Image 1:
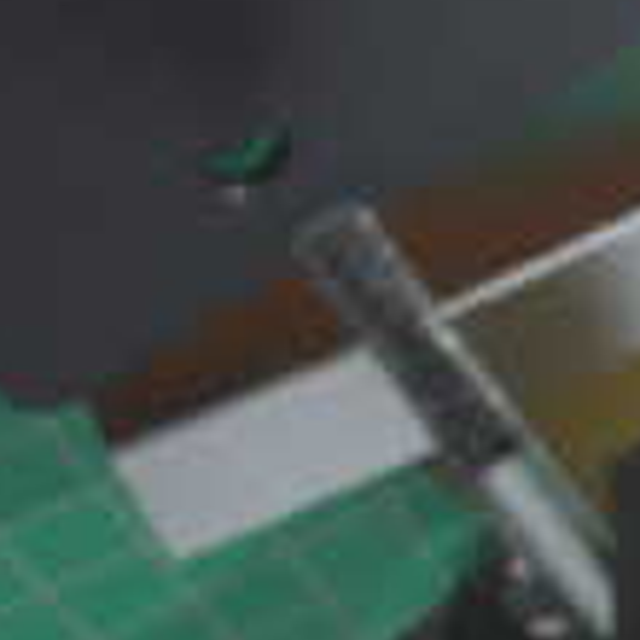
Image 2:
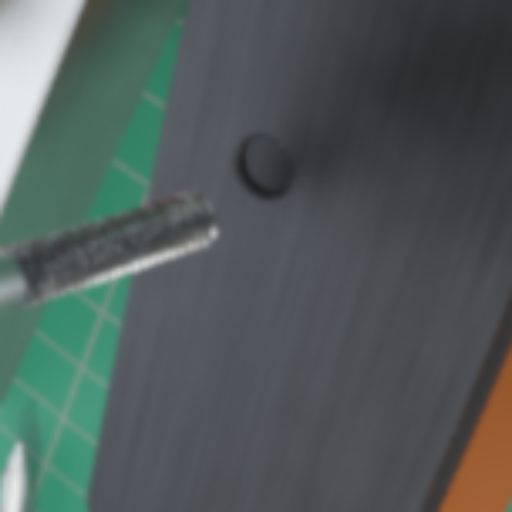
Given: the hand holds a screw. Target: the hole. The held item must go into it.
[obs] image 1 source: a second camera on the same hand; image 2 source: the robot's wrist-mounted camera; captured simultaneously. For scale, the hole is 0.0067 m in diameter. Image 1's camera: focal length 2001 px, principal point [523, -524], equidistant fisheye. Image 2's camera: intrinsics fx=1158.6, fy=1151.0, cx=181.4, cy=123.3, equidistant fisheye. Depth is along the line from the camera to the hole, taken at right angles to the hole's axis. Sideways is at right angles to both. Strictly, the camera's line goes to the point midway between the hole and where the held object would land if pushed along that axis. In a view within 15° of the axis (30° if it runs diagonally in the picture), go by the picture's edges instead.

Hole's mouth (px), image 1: [243, 158]
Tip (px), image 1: [330, 229]
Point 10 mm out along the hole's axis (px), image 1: [286, 246]
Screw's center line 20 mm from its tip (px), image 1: [483, 441]
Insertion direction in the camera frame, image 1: [-0.41, -0.37, 0.83]
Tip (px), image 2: [199, 217]
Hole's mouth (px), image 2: [263, 167]
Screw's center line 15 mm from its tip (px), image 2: [79, 256]
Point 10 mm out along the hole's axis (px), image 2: [214, 197]
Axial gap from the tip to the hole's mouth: 10 mm
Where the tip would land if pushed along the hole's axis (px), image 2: [246, 188]
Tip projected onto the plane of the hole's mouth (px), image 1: [286, 145]
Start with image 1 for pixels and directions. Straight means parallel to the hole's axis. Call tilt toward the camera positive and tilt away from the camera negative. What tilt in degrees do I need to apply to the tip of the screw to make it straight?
-16°
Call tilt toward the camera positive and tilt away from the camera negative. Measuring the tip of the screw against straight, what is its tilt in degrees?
+16°
